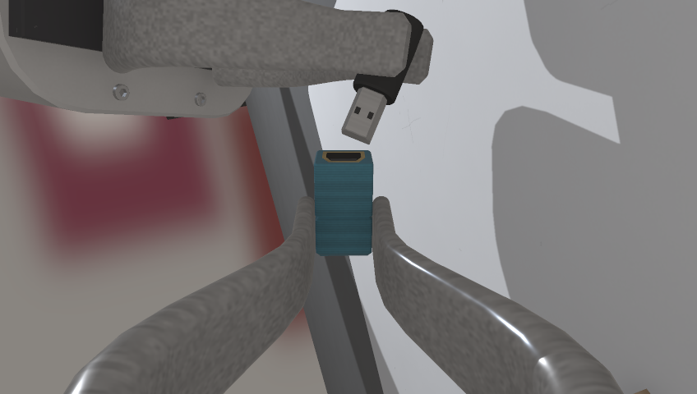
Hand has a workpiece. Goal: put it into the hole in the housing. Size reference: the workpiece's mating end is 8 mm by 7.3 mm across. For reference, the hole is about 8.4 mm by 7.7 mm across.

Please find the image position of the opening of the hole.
(343, 156)
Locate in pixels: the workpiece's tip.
(355, 136)
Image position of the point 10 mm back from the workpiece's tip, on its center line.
(370, 101)
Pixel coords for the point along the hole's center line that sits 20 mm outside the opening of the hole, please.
(343, 71)
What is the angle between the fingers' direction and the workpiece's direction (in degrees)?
97.2
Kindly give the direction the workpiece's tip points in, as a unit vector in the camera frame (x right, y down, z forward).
[-0.39, 0.92, -0.07]
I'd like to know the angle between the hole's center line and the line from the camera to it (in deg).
74.8
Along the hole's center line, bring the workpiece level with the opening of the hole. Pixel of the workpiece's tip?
(355, 147)
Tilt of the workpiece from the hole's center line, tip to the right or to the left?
Left
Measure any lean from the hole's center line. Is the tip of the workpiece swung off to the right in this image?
No.
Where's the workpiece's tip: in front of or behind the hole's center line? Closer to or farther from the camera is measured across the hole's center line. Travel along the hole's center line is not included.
Behind
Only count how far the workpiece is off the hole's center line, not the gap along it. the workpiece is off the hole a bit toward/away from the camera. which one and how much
away, 9 mm
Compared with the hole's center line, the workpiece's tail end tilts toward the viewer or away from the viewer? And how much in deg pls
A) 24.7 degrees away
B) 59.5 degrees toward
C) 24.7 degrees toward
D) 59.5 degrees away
A
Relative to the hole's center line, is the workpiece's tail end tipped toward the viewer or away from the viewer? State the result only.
Away
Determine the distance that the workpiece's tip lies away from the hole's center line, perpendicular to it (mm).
10
